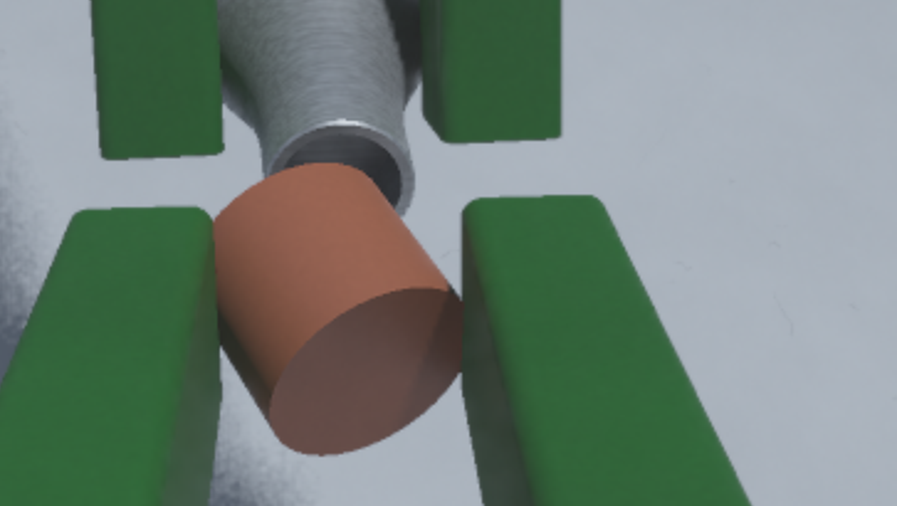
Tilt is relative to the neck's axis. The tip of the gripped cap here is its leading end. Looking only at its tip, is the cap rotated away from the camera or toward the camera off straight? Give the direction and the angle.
Toward the camera, 15°
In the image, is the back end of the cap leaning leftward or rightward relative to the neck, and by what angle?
Rightward, 21°
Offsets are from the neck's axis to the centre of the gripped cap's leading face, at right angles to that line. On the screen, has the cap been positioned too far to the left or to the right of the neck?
It has been positioned too far to the left.
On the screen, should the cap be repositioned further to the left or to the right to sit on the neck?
It should be repositioned further to the right.
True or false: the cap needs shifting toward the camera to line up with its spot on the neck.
False
